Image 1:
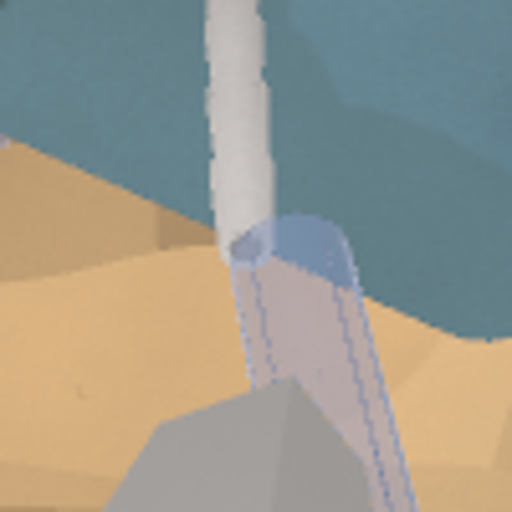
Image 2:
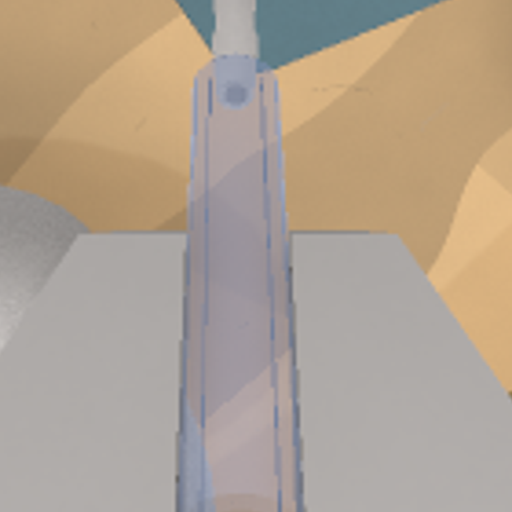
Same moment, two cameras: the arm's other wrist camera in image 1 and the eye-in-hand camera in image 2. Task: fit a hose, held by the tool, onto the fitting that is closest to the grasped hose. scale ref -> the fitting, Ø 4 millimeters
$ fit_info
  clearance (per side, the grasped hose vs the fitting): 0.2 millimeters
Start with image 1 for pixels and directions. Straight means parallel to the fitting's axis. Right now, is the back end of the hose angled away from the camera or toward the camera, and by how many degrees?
Toward the camera, 2 degrees

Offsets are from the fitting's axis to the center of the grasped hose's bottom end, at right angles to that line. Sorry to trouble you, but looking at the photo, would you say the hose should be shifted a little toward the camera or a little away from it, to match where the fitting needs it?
away

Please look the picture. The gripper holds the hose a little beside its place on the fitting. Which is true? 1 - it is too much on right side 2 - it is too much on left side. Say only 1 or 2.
1

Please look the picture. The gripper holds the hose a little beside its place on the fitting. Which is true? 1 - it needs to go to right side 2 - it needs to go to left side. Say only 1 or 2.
2

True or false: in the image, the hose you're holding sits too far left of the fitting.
False

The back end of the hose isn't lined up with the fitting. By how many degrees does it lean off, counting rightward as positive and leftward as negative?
+5°

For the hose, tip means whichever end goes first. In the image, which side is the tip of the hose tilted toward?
Left
